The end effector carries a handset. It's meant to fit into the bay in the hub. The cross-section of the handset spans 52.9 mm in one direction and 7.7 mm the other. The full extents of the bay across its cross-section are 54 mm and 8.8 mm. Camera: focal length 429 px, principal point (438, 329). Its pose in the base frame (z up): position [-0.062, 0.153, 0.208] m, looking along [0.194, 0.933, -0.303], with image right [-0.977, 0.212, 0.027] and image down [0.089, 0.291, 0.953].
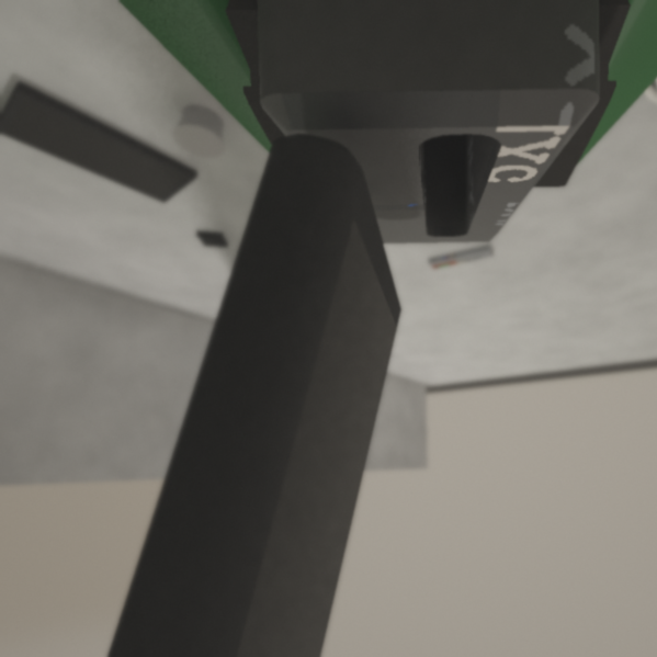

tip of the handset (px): (364, 254)
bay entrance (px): (451, 205)
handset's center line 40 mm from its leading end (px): (284, 565)
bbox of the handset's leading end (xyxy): [293, 138, 396, 303]
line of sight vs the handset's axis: 71°
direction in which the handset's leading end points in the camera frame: [0.20, -0.96, 0.20]
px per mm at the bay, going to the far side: 1.7
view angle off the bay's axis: 76°
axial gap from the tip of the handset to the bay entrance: 9.0 mm
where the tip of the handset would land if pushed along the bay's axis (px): (363, 187)
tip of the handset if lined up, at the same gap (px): (452, 262)
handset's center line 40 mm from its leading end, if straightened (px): (371, 541)
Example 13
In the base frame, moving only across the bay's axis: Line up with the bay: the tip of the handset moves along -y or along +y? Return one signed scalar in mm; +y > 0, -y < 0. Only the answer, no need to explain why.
12.1
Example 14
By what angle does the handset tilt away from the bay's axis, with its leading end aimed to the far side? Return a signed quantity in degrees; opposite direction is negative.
13
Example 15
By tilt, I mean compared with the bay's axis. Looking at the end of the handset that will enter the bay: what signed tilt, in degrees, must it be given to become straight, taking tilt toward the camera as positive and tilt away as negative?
13°
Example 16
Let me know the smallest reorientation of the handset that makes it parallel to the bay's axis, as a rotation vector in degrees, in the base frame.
[-15, -9, 4]
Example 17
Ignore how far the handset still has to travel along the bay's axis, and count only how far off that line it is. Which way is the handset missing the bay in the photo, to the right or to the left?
It's missing it to the left.
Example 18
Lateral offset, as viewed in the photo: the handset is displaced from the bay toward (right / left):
Left
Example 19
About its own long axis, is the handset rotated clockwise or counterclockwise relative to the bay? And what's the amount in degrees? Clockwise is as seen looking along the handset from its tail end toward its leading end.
counterclockwise, 1°
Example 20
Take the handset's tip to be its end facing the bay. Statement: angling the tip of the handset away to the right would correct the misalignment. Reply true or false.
false
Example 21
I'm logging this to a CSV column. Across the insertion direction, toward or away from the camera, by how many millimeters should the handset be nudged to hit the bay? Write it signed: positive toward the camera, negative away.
-9.6
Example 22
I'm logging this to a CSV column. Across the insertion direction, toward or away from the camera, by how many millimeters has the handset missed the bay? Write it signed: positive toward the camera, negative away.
9.6
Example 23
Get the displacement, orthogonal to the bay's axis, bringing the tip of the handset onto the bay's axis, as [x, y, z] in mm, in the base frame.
[-10.1, 12.1, -3.3]
